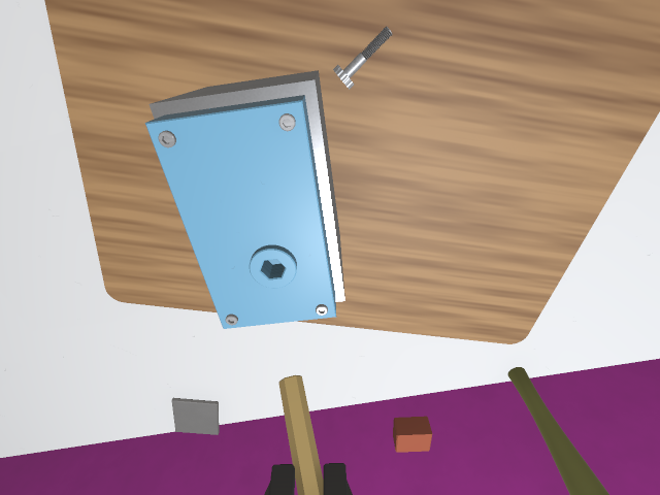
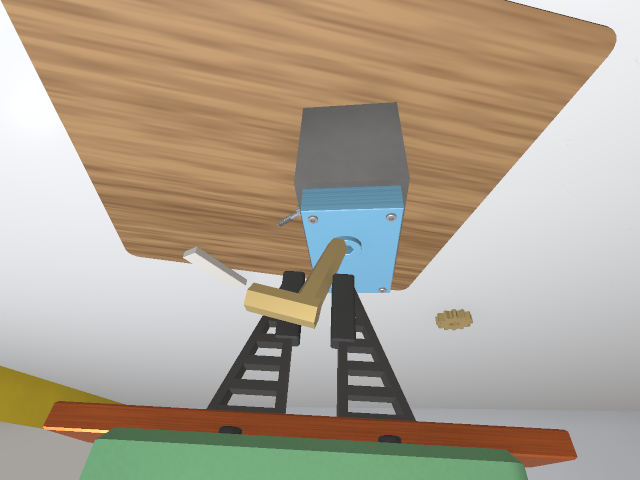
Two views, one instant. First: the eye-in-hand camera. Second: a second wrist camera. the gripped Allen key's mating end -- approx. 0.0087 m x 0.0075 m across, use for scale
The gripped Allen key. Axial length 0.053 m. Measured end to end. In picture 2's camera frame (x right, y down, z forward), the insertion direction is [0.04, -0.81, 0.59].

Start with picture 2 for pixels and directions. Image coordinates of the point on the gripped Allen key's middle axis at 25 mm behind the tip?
(323, 273)
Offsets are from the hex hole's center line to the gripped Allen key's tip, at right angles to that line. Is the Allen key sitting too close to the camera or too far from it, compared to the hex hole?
Too close
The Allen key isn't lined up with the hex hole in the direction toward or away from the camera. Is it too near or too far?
Too near
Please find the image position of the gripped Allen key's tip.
(338, 246)
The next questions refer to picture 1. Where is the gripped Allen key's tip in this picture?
(290, 377)
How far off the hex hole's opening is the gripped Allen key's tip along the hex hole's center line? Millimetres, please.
21.5 mm
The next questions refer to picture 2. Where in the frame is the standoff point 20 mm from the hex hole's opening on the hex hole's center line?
(345, 282)
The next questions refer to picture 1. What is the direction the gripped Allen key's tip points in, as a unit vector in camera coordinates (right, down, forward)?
[-0.25, -0.84, 0.48]
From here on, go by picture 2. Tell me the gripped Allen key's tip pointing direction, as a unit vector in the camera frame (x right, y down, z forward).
[0.25, -0.37, 0.89]
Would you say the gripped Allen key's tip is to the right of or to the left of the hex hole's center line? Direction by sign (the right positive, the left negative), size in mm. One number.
-3.4
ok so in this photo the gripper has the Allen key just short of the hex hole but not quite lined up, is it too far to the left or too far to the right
too far to the left
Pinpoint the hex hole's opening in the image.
(345, 250)
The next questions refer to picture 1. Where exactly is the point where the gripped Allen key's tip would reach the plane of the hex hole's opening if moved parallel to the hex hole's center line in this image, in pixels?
(294, 336)
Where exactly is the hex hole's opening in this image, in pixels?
(272, 269)
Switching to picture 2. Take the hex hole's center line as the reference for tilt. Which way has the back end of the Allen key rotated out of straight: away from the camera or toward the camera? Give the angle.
Toward the camera, 32°
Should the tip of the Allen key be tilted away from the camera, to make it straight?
No
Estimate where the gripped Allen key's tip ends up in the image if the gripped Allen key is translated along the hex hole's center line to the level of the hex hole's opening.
(338, 208)
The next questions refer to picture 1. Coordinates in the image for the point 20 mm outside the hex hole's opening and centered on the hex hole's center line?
(264, 303)
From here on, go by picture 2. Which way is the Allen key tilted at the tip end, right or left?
Right
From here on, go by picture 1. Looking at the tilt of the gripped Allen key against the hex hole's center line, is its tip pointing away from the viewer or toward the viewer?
Toward
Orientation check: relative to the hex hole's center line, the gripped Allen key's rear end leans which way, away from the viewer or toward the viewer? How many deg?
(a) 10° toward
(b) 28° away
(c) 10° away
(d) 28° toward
b
